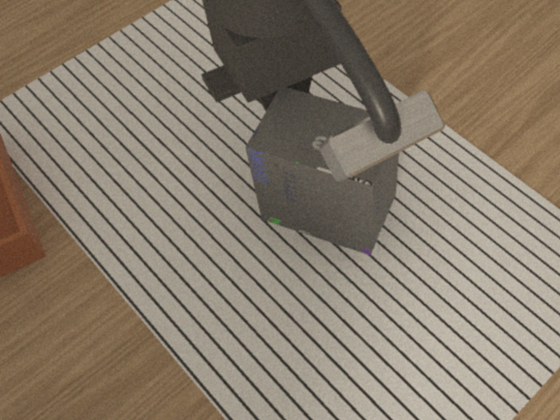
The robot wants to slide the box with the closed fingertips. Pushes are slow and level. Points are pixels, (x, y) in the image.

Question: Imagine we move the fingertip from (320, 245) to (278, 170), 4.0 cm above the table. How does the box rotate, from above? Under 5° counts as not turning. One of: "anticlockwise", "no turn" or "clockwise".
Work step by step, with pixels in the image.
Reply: In the image, it goes mostly up.
The center of mass is at (327, 173).
The push's line passes left of the center of mass.
Pushing up, left of the center of mass, turns it clockwise.
Answer: clockwise
